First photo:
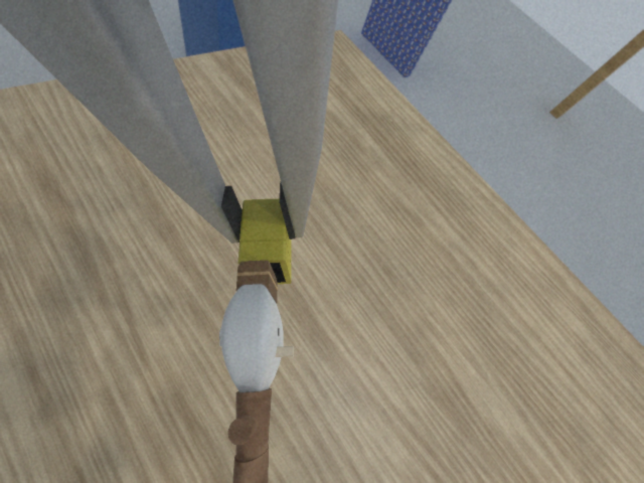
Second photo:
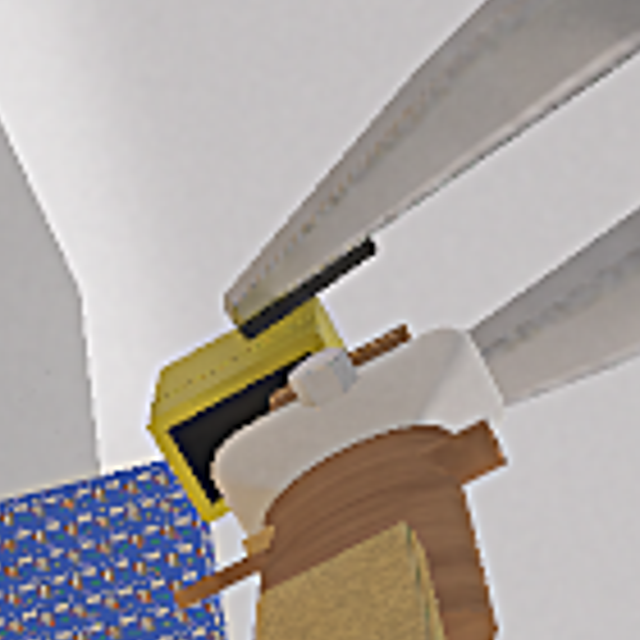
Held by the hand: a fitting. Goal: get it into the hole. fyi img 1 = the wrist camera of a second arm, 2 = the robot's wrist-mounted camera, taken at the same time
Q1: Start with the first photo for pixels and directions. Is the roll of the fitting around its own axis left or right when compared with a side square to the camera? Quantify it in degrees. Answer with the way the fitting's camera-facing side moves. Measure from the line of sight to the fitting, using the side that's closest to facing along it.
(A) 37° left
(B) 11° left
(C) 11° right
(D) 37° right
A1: B

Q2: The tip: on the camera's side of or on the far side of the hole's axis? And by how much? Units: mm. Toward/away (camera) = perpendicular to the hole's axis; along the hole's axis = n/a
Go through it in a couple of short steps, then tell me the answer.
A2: The first photo: tip at (259, 269), hole at (267, 273)
The second photo: tip at (354, 385), hole at (260, 429)
Let g be the gap along the axis, d the offset away from the first photo's camera, and s the offset to the right in the first photo
s ≈ -2.5 mm
In the first photo it looks -1.4 mm out along the axis: 0.94 g + 0.34 d = -1.4
In the second photo it looks 11.2 mm across the axis (right is positive): -0.94 d + 0.33 s = 11.2
Solving: g = 3.1 mm, d = -12.8 mm
Final answer: Camera's side, 12.8 mm

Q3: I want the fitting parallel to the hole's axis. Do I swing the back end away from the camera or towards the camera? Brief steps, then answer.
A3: If it were straight, the fitting would be seen about 69° from end-on
It's seen about 71° from end-on
Its back end leans 71 - 69 = 2° away from the camera, so its tip points towards the camera
Final answer: Towards
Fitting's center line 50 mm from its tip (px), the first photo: (252, 467)
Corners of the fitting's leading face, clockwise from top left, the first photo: (241, 261), (268, 260), (275, 276), (252, 277)
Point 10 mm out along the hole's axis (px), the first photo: (266, 301)
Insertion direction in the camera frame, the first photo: [-0.05, -0.90, 0.44]
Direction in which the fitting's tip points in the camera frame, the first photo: [-0.05, -0.91, 0.40]
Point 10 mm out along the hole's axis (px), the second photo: (259, 455)
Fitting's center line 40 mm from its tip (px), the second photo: (359, 508)
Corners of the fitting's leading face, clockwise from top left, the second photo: (281, 388), (397, 327), (427, 382), (312, 442)
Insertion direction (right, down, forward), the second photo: [0.00, -0.43, 0.90]
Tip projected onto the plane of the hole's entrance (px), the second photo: (353, 377)
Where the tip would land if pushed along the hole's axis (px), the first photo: (260, 259)

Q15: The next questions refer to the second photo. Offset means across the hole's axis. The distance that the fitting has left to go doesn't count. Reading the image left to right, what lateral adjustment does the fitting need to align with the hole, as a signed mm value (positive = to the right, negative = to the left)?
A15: -11.8 mm

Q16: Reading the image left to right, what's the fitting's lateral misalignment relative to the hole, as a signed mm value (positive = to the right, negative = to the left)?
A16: +11.8 mm
